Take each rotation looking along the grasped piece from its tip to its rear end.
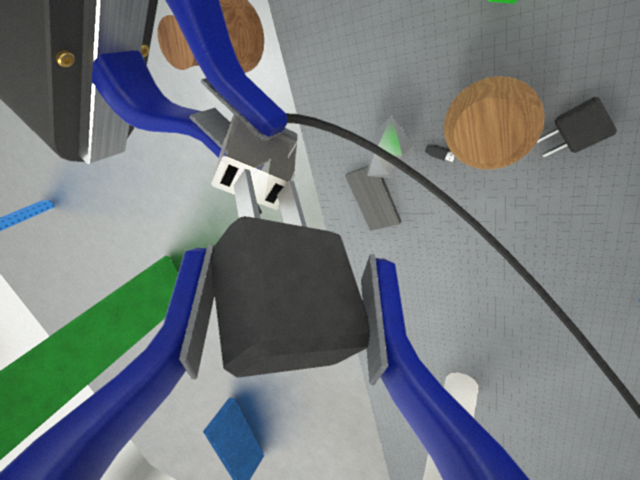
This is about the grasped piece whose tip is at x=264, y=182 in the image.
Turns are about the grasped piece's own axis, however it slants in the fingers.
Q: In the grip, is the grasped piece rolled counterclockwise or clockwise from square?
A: counterclockwise
